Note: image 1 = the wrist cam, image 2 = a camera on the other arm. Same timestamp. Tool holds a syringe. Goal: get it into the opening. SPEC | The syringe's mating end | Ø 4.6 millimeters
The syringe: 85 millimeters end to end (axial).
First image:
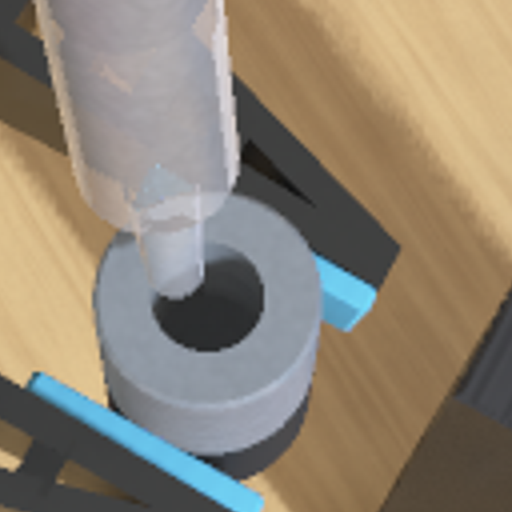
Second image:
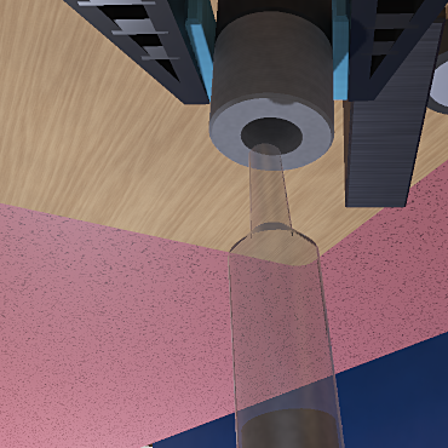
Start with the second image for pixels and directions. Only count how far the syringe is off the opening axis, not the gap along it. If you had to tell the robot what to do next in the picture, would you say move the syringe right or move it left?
I'd say move it right.
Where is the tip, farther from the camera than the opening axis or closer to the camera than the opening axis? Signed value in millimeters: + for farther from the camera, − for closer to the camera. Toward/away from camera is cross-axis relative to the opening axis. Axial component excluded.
-2.0
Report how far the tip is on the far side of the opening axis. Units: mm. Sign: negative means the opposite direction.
-2.0
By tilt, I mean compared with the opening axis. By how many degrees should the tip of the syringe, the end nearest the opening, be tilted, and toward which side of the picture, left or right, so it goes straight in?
5.1° to the right
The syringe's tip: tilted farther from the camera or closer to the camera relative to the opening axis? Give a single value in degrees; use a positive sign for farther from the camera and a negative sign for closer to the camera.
7.5
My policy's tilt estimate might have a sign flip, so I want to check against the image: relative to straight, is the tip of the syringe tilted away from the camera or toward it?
The tip is tilted away from the camera.
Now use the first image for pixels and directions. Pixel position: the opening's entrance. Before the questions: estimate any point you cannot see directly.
(207, 296)
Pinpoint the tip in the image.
(175, 271)
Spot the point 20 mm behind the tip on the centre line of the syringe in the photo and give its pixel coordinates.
(149, 117)
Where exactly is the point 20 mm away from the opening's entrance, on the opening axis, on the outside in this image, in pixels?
(206, 195)
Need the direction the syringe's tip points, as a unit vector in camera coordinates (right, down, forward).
[0.06, 0.40, 0.91]
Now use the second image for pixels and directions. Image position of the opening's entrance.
(271, 137)
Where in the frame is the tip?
(264, 154)
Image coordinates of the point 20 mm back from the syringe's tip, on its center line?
(277, 298)
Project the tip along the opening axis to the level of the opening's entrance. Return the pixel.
(265, 126)
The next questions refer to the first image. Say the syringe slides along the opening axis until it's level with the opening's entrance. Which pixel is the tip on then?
(176, 290)
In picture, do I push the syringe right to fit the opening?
Yes
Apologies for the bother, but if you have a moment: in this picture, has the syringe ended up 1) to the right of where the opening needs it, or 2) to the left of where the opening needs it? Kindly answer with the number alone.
2
